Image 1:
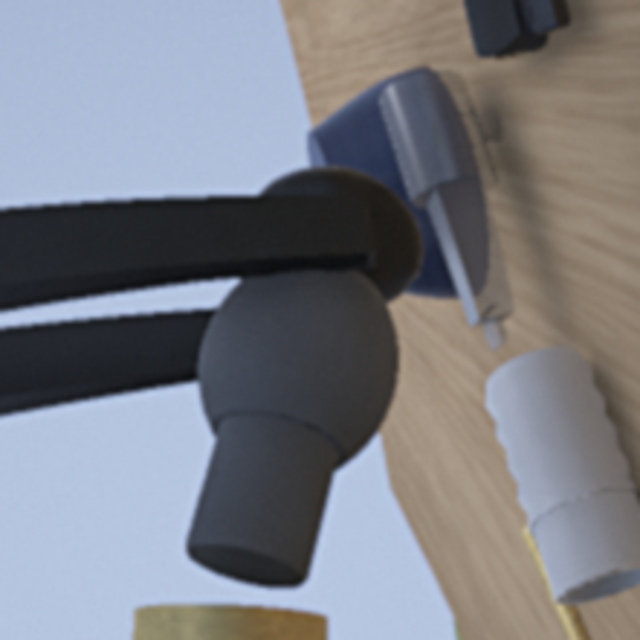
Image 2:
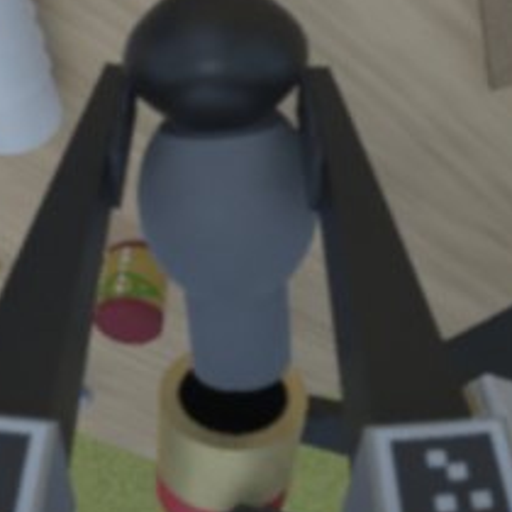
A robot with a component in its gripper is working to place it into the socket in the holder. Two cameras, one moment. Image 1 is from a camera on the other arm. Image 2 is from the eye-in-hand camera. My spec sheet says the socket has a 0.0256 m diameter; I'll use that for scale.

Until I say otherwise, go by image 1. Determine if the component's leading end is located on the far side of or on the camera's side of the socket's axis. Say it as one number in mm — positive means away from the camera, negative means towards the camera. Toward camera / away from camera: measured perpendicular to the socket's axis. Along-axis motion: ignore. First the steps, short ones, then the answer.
Image 1: tip at [245, 567], socket at [231, 614]
Image 2: tip at [242, 363], socket at [233, 394]
Let g be the gap along the axis, d the offset away from image 1's camera, and s the offset to the right in image 1
s ≈ 2.1 mm
In image 1 it looks 8.3 mm out along the axis: 0.99 g - 0.1 d = 8.3
In image 2 it looks 1.2 mm across the axis (right is positive): -0.99 d - 0.17 s = 1.2
Solving: g = 8.2 mm, d = -1.6 mm
Answer: -1.6

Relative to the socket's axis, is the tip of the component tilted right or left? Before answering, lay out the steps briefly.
Tip at [245, 567]
50 mm back along its center line: [310, 327]
If it were straight, that would be at [255, 302]
The difference has a component of 57.0 px right
At about 5.28 px/mm, that's 57.0 / 5.28 = 10.8 mm
Its rear end leans asin(10.8 / 50) = 12° that way, so its tip points left
Answer: Left

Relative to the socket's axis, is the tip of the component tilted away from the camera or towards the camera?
Towards

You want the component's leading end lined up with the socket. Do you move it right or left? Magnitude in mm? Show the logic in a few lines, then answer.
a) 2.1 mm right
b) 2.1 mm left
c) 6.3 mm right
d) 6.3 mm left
Tip at [245, 567], socket at [231, 614]
Gap along the axis ≈ 8.2 mm
Pushed straight in, it lands at [243, 614]
Its miss has a component of 12.1 px right
Scale that way ≈ 5.75 px/mm
Offset = 12.1 / 5.75 = 2.1 mm
Answer: b
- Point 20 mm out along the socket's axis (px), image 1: [235, 502]
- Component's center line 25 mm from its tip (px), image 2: [234, 267]
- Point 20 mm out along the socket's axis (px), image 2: [240, 332]
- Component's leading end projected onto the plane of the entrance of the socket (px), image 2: [239, 387]
